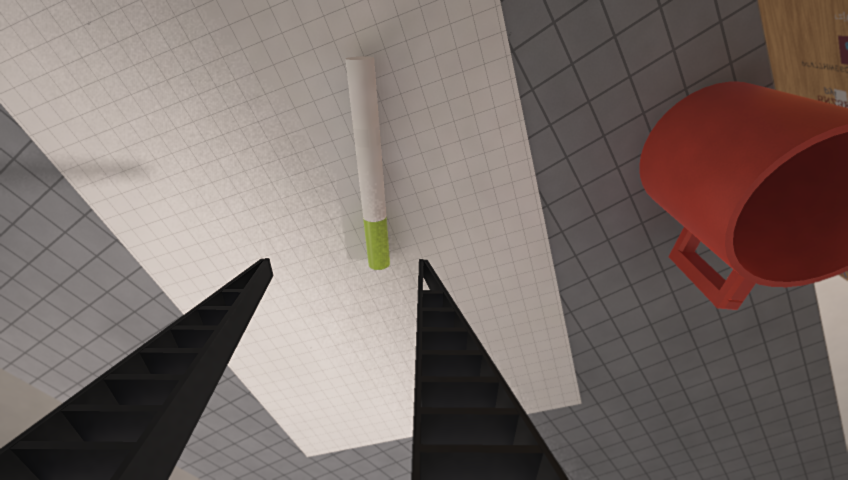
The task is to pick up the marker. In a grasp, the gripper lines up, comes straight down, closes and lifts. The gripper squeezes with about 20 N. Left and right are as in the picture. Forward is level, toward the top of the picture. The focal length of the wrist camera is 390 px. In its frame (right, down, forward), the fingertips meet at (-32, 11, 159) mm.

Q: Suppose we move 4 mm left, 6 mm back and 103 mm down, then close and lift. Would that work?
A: No.

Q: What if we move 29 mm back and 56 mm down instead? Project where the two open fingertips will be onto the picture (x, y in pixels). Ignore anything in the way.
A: (315, 252) and (421, 252)

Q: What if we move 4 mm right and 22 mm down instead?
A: (296, 239) and (428, 240)
